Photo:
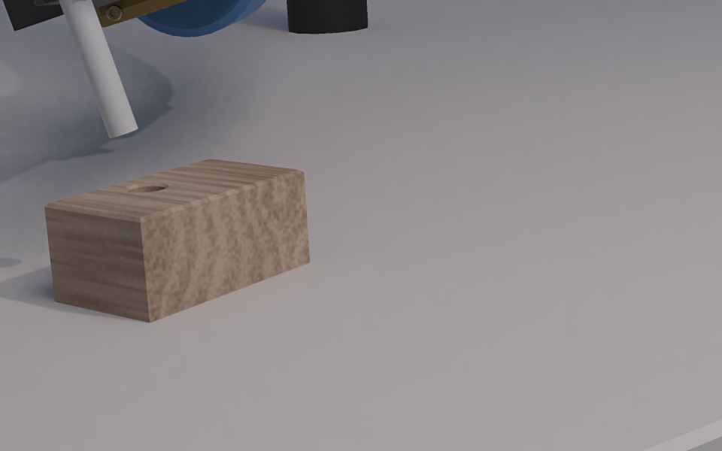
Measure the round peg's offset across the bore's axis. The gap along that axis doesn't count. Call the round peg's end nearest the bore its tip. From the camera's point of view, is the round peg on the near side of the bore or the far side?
The far side.

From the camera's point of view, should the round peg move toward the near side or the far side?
Toward the near side.

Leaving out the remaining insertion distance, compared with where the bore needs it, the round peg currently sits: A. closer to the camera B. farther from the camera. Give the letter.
B

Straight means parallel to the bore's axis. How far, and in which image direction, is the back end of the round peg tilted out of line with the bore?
14.5° to the left

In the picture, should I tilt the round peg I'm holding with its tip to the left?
Yes

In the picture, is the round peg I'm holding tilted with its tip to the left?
No

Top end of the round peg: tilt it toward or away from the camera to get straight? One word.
toward

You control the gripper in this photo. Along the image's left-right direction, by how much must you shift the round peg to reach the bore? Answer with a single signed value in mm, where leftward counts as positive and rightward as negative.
-4.2 mm

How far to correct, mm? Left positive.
-4.2 mm
